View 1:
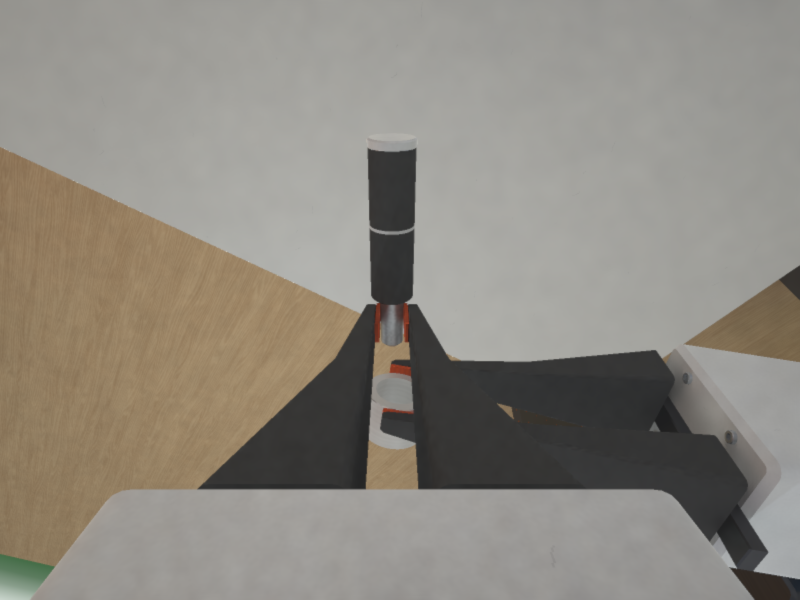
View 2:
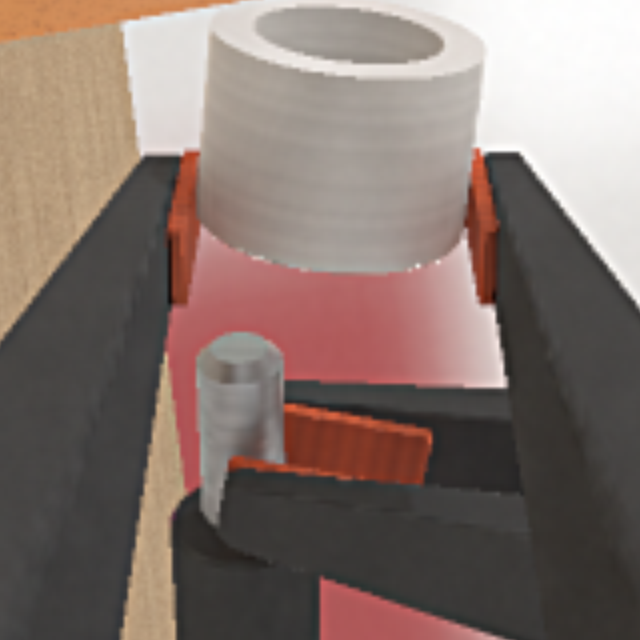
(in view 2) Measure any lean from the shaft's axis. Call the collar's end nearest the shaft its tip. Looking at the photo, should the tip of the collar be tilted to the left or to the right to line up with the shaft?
To the right.
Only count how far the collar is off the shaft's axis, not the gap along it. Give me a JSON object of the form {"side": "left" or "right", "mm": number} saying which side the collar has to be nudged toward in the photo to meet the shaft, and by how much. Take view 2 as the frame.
{"side": "left", "mm": 9.6}
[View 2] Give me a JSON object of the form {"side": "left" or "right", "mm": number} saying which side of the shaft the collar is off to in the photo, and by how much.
{"side": "right", "mm": 9.6}
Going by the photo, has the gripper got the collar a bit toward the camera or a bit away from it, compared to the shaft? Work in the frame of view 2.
A bit toward the camera, 3.9 mm.
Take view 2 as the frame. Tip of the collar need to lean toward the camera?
No
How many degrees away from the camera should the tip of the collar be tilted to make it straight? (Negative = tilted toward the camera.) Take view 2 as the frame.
7°
